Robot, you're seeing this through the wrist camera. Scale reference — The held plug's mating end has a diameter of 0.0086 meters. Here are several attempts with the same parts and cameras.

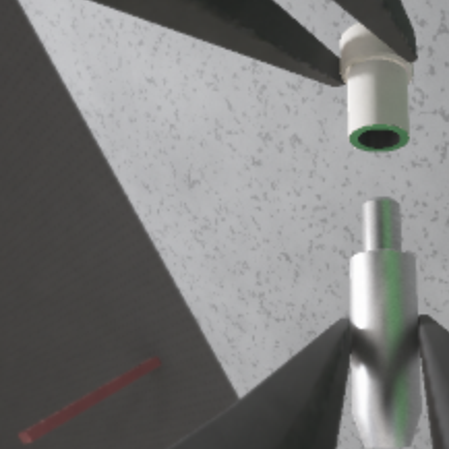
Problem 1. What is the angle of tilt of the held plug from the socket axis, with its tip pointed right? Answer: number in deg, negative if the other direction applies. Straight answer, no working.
0

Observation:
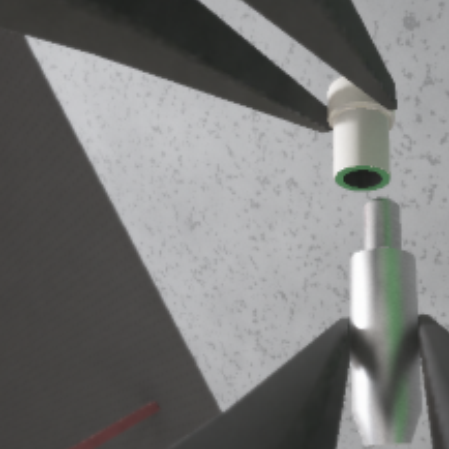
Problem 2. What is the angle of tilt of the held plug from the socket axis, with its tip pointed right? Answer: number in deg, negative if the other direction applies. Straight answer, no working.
0

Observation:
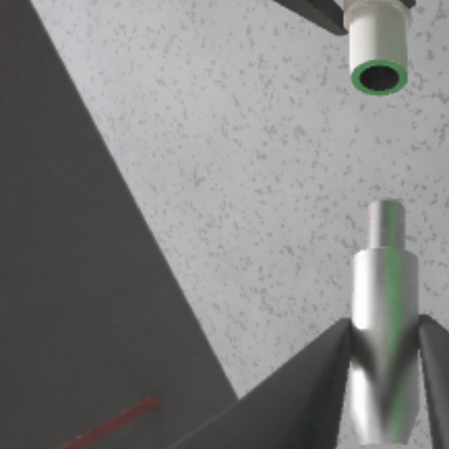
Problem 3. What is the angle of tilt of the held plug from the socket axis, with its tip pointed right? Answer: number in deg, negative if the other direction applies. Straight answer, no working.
2

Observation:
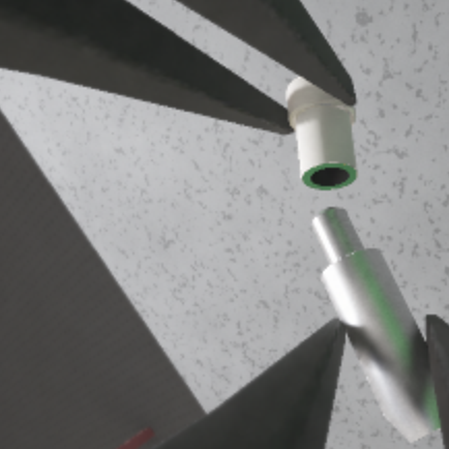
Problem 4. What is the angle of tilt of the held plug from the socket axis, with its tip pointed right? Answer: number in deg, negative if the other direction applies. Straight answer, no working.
-17

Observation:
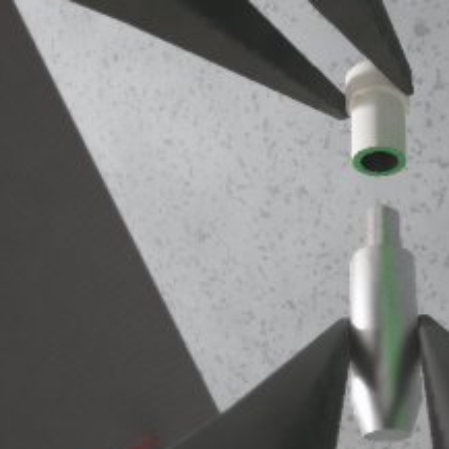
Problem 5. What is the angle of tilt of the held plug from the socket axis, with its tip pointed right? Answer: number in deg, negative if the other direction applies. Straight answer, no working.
0

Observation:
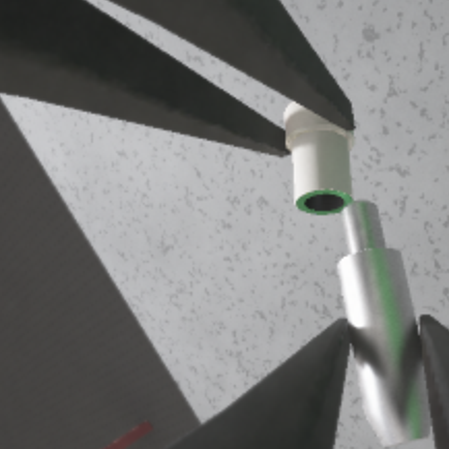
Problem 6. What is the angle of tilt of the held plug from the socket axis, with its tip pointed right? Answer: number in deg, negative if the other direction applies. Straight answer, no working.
-6

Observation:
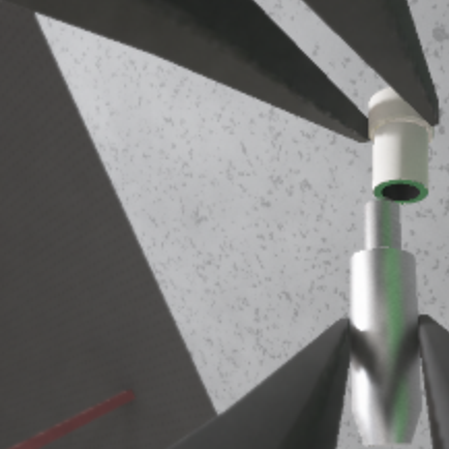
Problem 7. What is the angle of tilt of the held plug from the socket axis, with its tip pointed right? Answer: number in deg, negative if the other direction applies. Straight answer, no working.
-3

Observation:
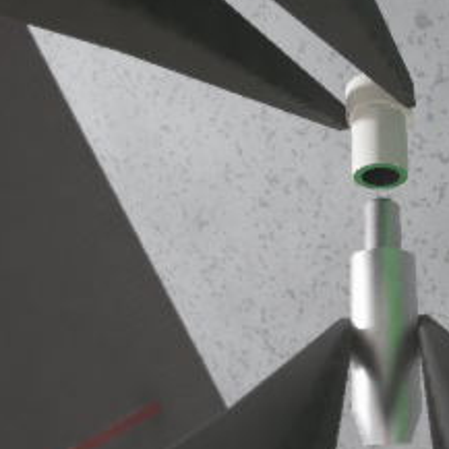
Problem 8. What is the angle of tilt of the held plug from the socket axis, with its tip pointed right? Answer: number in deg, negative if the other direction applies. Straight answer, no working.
0
